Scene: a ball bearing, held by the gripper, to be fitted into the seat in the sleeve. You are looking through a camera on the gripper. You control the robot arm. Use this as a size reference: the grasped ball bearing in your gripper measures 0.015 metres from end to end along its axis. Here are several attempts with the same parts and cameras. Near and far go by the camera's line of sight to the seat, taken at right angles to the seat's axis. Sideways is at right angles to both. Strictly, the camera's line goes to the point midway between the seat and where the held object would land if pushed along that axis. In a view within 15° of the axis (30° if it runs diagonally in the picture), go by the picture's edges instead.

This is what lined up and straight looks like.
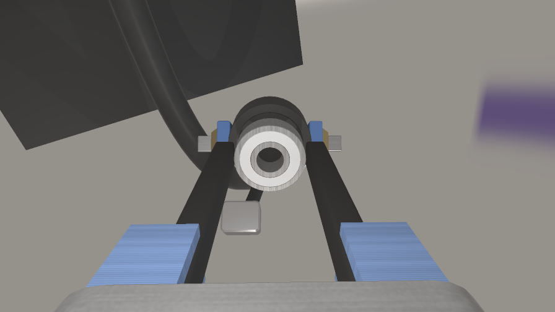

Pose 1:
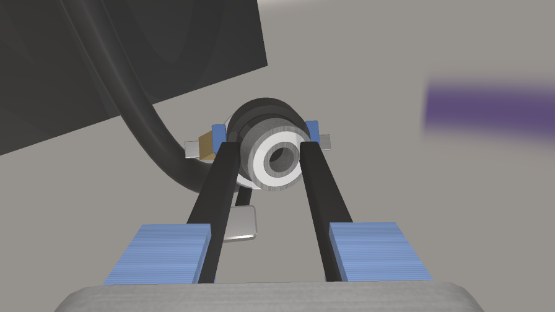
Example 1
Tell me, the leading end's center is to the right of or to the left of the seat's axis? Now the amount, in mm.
0 mm
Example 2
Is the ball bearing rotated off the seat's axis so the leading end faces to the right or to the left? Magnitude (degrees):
12.8° left
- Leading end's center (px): [271, 150]
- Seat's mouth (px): [269, 146]
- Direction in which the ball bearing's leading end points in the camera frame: [-0.41, -0.40, 0.82]
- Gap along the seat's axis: 8 mm

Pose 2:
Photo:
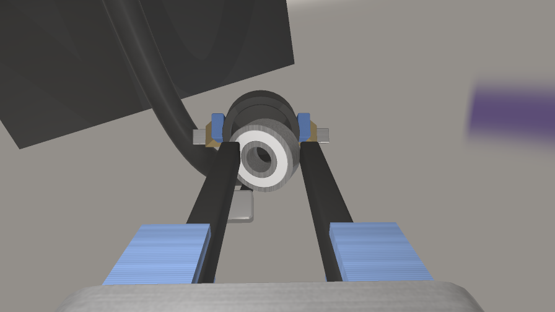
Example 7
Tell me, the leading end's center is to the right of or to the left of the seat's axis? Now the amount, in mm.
5 mm right
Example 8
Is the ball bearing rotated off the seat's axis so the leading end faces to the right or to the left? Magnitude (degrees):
23.9° right
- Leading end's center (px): [268, 151]
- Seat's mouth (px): [261, 134]
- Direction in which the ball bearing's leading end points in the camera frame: [0.36, -0.35, 0.87]
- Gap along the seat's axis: 28 mm

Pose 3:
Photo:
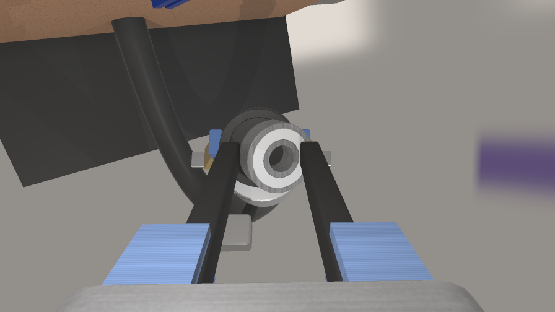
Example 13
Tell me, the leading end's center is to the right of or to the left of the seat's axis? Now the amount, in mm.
9 mm right
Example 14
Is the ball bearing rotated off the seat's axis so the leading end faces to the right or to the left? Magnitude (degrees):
22.8° left
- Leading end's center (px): [271, 153]
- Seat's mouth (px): [259, 149]
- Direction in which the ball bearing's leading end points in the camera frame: [-0.41, -0.22, 0.88]
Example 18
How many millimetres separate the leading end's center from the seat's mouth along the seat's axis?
Can't tell exactly from nearly end-on: probably 13 to 34 mm. A side view would help.

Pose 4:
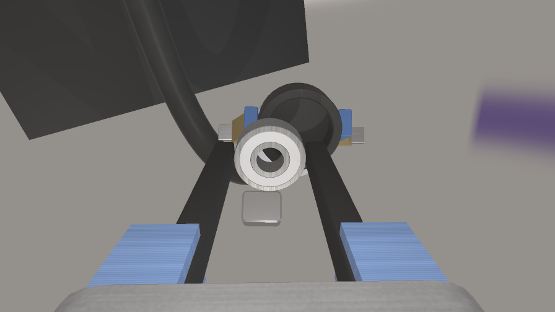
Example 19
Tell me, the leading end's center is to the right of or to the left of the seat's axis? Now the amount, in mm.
21 mm left
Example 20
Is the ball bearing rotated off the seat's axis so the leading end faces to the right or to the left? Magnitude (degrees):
0.7° left
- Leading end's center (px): [269, 150]
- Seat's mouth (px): [299, 131]
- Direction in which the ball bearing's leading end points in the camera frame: [-0.04, -0.41, 0.91]
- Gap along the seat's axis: 9 mm

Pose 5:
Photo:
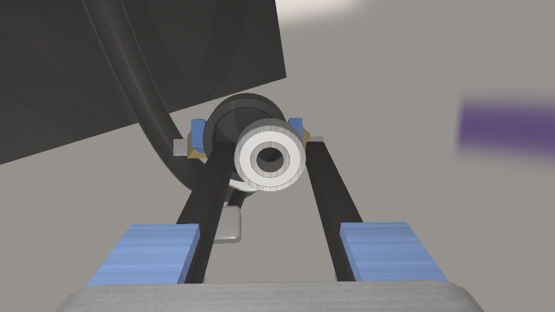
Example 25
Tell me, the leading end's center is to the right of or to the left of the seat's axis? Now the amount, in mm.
14 mm right
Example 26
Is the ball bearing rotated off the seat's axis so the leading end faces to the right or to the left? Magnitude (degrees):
2.8° right
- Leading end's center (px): [270, 150]
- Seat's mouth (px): [247, 142]
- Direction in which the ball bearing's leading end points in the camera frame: [-0.02, -0.39, 0.92]
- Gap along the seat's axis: 2 mm

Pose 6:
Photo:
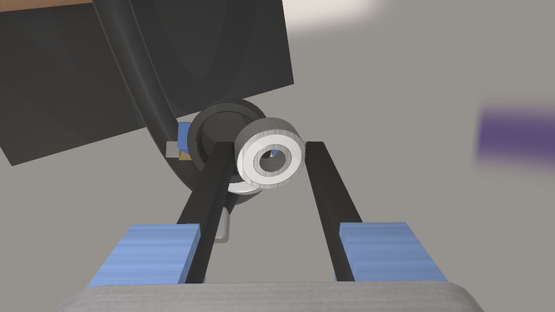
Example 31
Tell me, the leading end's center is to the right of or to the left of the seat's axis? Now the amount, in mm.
25 mm right
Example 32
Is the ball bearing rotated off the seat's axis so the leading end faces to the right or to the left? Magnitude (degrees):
16.4° left
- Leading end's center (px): [267, 147]
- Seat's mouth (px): [229, 144]
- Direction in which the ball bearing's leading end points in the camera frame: [-0.24, -0.55, 0.80]
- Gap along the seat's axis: 9 mm

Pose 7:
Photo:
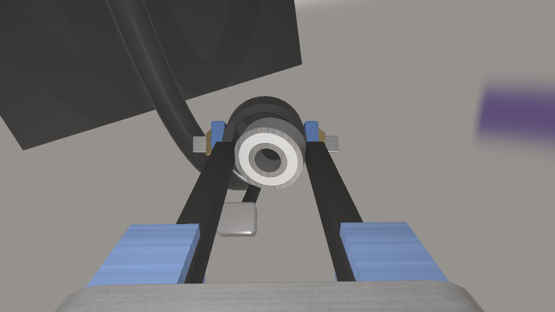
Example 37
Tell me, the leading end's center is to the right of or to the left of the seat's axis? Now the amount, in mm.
6 mm right
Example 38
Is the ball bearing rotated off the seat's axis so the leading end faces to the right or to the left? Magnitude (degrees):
13.0° right
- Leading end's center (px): [273, 149]
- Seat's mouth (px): [264, 145]
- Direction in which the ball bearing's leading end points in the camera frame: [0.20, -0.48, 0.85]
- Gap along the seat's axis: 8 mm
